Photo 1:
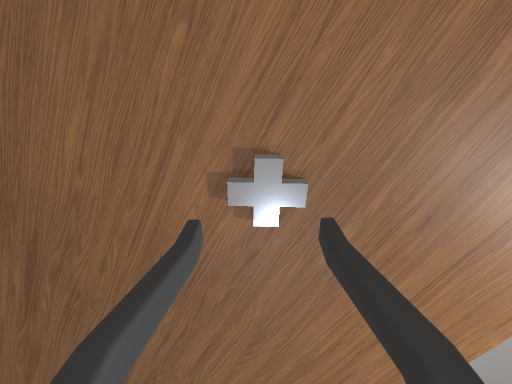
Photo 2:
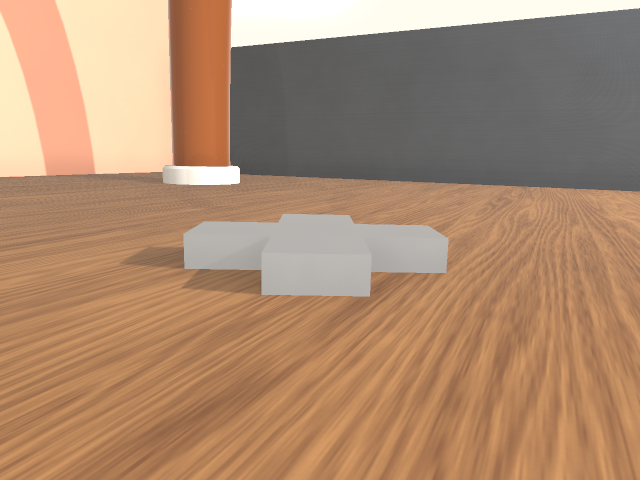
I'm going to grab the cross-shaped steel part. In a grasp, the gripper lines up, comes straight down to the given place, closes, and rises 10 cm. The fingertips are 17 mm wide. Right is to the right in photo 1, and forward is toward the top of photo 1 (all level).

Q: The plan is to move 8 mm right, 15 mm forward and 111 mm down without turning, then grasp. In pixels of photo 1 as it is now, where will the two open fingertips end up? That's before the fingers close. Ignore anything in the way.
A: (231, 147) and (305, 145)

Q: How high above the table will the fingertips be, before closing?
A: 9 mm

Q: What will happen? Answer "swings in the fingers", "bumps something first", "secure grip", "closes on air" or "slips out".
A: closes on air
